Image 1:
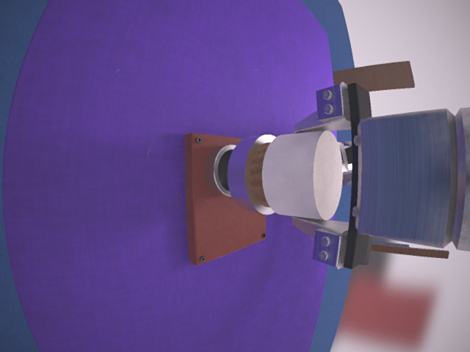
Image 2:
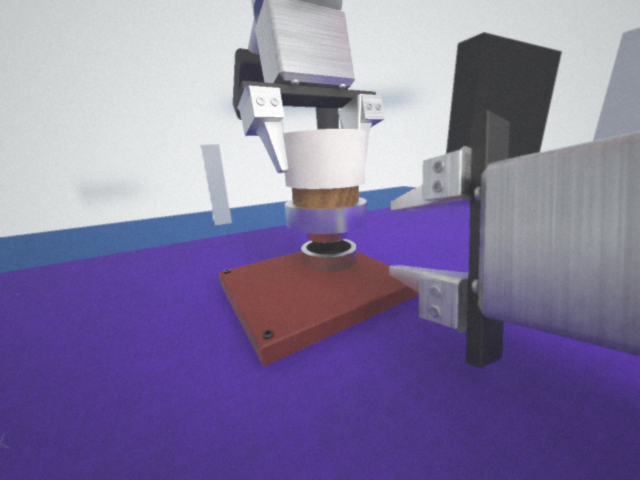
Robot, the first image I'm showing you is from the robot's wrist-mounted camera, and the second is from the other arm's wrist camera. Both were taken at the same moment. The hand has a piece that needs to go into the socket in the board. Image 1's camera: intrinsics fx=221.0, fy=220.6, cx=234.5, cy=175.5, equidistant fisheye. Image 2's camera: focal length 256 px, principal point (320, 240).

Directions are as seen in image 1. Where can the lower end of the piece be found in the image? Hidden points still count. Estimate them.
(243, 174)
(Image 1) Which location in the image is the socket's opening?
(233, 170)
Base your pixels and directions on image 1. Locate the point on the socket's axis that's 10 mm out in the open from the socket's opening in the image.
(242, 170)
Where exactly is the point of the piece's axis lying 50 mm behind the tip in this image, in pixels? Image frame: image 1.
(300, 175)
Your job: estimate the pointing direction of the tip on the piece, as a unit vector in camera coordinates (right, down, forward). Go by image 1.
[-0.72, -0.01, 0.69]
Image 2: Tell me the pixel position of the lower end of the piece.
(326, 236)
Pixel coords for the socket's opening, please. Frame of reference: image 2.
(328, 246)
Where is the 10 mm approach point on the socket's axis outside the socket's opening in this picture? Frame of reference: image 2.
(328, 233)
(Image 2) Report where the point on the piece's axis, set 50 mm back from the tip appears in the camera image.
(324, 166)
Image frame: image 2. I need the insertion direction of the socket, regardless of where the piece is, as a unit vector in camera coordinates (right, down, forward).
[0.05, 0.95, 0.32]
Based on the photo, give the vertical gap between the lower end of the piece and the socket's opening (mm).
9.3 mm
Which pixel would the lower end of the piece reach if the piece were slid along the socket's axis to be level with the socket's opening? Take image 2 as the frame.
(327, 247)
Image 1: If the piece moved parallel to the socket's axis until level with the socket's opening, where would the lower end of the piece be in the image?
(235, 174)
